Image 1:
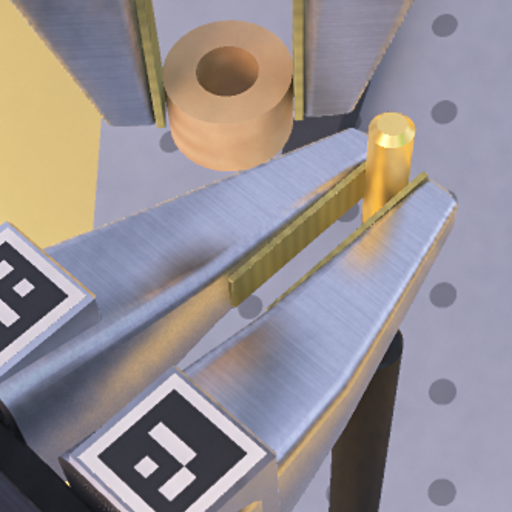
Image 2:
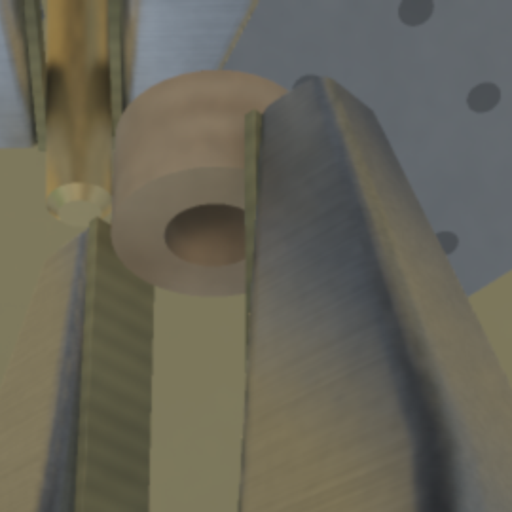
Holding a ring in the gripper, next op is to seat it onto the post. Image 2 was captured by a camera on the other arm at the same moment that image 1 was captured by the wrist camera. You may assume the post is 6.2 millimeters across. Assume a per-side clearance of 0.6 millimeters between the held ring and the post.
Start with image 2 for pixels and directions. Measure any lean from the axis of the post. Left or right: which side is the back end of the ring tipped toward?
Left
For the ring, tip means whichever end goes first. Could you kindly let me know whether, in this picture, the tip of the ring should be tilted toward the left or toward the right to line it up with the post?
The tip should be tilted toward the left.
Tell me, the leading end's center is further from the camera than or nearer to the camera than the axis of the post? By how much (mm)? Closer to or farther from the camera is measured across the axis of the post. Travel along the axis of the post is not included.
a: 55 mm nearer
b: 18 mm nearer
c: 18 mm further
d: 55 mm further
b
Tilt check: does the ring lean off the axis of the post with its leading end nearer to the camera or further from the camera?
further
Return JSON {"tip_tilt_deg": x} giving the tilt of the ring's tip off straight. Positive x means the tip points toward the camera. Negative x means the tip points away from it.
{"tip_tilt_deg": -3}
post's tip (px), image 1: (392, 124)
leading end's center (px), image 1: (231, 122)
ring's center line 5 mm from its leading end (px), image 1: (229, 94)
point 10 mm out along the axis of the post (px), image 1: (398, 66)
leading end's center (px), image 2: (214, 140)
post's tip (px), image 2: (79, 213)
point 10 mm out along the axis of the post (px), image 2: (80, 308)
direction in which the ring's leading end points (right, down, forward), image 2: [0.03, -0.91, 0.41]
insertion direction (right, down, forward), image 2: [-0.02, -0.93, 0.37]
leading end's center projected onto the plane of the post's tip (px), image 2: (210, 71)
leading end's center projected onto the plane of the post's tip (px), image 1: (234, 158)
